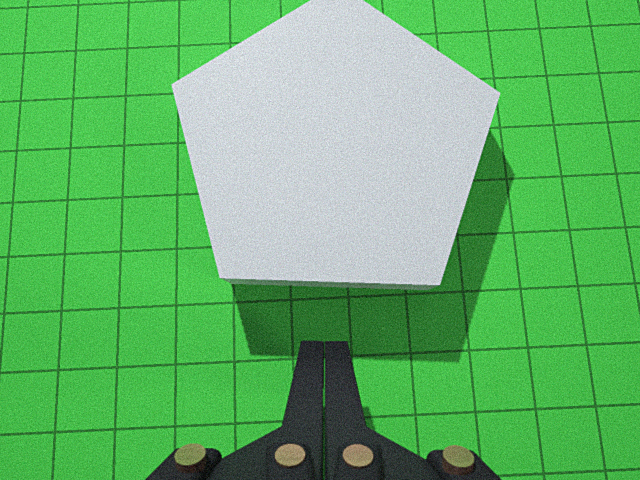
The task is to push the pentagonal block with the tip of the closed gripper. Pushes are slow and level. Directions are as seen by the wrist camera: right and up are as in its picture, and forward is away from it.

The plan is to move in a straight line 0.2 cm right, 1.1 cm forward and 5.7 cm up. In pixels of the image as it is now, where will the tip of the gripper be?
[333, 144]

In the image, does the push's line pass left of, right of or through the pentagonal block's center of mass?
Through it

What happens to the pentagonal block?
It slides along with almost no turn.
